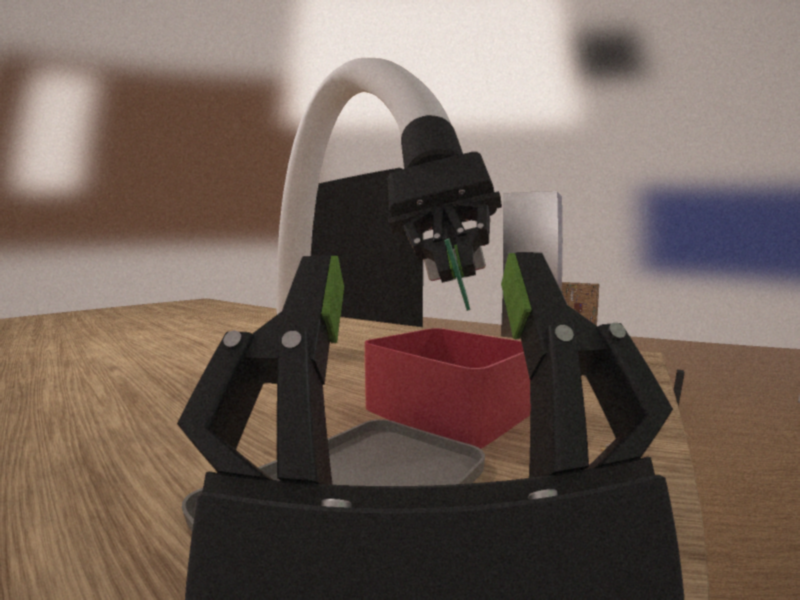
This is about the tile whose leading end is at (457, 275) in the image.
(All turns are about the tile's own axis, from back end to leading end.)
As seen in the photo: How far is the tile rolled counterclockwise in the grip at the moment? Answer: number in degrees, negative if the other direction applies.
5

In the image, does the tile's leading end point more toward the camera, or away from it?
toward
